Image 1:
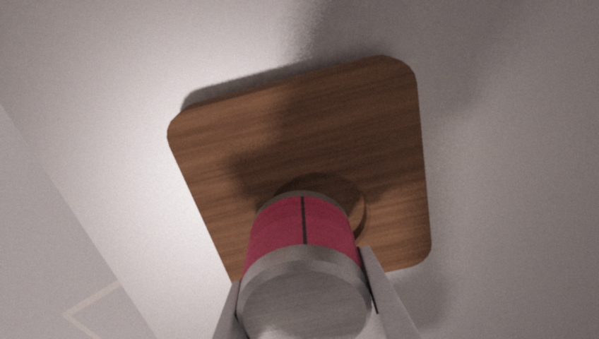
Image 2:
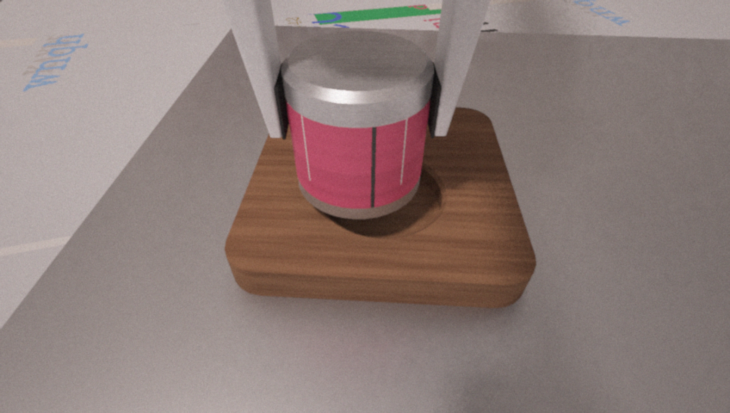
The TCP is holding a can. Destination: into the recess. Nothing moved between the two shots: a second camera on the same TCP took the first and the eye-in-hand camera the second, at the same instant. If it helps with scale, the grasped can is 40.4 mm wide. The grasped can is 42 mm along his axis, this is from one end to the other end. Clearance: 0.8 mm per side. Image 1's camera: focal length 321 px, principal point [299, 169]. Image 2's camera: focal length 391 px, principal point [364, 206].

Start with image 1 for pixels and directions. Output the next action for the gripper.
Shift the can 7.8 mm to the right and 1.5 mm nearer to the camera. Then push it straight in.
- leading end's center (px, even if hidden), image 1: [300, 230]
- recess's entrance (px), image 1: [318, 219]
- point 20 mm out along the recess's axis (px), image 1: [323, 250]
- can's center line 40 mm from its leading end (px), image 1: [304, 311]
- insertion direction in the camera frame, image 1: [-0.03, -0.42, 0.91]
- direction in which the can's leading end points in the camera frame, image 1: [-0.02, -0.43, 0.90]
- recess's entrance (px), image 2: [381, 189]
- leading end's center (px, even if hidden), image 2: [359, 179]
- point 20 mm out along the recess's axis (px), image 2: [384, 142]
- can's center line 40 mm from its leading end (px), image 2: [357, 66]
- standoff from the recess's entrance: 4.4 mm
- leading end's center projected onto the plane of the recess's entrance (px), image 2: [359, 189]
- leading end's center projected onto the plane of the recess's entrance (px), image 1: [300, 224]
